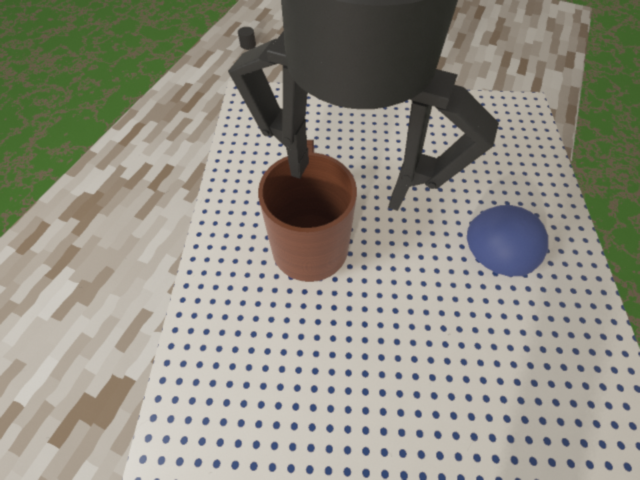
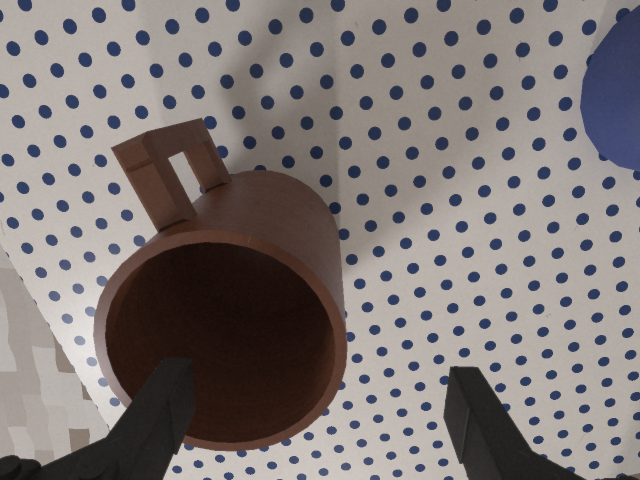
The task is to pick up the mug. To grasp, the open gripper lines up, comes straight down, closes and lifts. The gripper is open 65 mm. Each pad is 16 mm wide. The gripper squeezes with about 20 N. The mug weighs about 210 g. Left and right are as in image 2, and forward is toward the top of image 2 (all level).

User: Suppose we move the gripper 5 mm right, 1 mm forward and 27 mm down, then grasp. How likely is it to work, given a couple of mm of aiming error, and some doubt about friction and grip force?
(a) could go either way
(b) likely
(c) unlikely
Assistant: b
